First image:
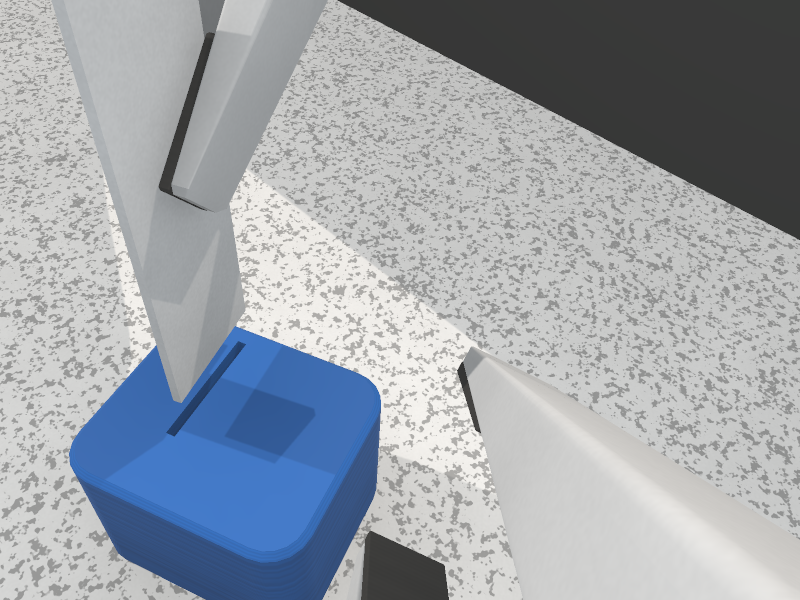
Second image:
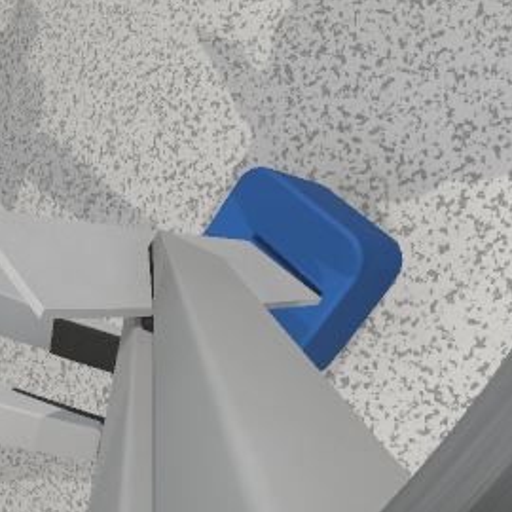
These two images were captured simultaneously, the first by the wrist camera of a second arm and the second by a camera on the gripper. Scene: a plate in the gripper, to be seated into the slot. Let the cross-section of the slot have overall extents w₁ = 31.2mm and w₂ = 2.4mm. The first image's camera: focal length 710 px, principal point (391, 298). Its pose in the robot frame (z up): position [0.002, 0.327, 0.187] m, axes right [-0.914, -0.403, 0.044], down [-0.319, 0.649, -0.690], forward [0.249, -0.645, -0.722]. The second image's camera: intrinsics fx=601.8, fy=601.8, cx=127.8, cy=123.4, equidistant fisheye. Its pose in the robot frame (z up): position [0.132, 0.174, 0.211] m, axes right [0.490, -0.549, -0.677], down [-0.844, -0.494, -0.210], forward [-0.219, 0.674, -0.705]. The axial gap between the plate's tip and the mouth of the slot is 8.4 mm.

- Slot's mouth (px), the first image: (208, 386)
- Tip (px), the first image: (211, 353)
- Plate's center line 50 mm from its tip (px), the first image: (175, 189)
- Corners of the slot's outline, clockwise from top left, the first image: (238, 341), (246, 344), (174, 436), (165, 432)
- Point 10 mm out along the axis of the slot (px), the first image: (202, 360)
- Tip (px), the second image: (282, 271)
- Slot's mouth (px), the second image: (286, 264)
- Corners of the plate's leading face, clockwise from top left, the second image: (248, 240), (322, 298), (318, 304), (245, 246)
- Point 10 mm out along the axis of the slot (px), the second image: (270, 264)
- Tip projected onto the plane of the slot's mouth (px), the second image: (295, 271)
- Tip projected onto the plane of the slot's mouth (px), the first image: (216, 374)
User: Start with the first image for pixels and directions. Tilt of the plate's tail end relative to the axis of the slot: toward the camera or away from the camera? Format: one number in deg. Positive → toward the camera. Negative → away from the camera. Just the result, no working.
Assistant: 1
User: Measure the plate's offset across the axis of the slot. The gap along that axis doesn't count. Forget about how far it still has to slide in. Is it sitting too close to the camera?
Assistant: No
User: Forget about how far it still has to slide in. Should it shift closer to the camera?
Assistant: Yes
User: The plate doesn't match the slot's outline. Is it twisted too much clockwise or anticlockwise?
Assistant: anticlockwise
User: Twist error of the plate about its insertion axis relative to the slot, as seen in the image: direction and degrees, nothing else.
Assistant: counterclockwise 4°
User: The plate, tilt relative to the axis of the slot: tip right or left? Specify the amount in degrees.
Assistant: 0°
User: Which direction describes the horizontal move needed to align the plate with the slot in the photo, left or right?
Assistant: Left
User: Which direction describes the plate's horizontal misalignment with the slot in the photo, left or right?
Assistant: Right
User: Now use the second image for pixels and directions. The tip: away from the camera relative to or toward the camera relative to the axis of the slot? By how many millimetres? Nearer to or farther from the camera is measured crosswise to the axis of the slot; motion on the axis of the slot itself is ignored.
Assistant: Toward, 3.2 mm
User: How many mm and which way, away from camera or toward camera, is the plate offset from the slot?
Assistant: 3.2 mm toward the camera.
